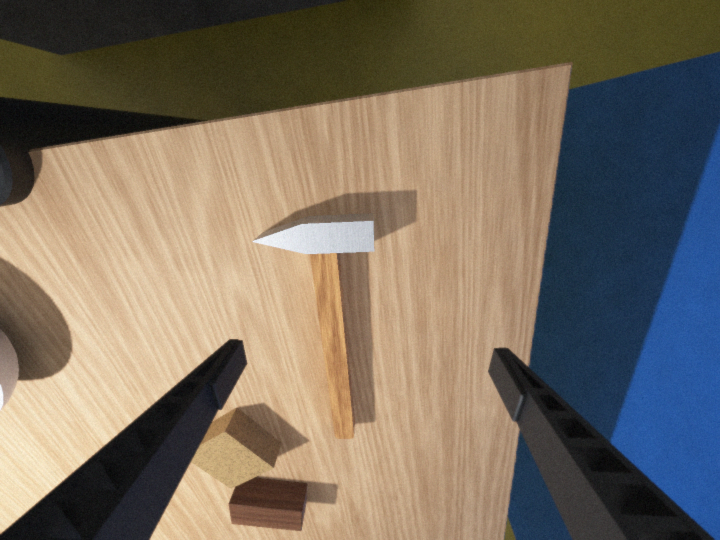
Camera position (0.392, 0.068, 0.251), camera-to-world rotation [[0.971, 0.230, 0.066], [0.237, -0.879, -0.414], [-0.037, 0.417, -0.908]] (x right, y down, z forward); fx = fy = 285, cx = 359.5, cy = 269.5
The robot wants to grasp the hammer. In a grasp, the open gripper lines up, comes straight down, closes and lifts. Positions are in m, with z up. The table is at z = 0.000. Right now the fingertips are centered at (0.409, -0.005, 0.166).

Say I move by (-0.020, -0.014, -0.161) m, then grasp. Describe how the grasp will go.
A finger hits the hammer on the way in.
